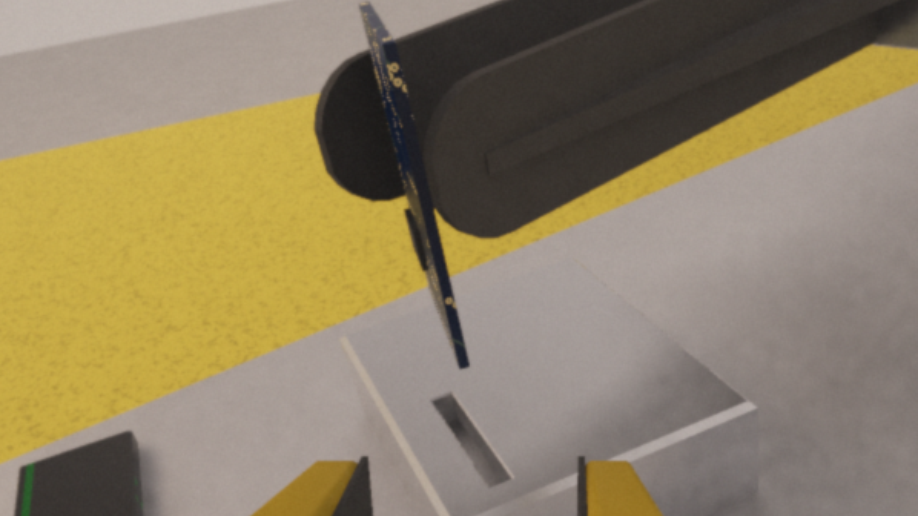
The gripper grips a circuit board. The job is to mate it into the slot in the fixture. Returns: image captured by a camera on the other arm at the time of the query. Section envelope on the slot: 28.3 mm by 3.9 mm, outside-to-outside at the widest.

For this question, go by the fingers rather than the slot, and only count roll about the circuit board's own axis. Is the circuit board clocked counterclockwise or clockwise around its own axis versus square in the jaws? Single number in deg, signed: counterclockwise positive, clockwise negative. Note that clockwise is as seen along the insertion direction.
-29
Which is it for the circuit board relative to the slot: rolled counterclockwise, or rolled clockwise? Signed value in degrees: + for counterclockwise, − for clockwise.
-9
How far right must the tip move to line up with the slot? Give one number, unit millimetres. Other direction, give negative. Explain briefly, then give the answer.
Tip at [448, 326], slot at [469, 435]
Gap along the axis ≈ 21.2 mm
Pushed straight in, it lands at [474, 433]
Its miss has a component of 5.4 px right
Scale that way ≈ 5.96 px/mm
Offset = 5.4 / 5.96 = 0.9 mm
Answer: -0.9
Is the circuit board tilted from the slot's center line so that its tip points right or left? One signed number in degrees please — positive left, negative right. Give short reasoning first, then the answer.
Tip at [448, 326]
30 mm back along its center line: [403, 139]
If it were straight, that would be at [403, 138]
The difference has a component of 0.3 px right
At about 7.39 px/mm, that's 0.3 / 7.39 = 0.0 mm
Its tail end leans asin(0.0 / 30) = 0° that way
Answer: 0
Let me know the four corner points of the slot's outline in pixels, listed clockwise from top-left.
[431, 399], [451, 392], [512, 477], [489, 486]
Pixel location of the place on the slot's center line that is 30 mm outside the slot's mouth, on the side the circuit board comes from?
[430, 278]
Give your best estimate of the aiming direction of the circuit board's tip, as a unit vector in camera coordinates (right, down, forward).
[0.13, 0.80, 0.58]
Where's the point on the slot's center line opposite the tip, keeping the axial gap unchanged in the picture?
[442, 328]
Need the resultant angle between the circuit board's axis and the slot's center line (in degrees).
0
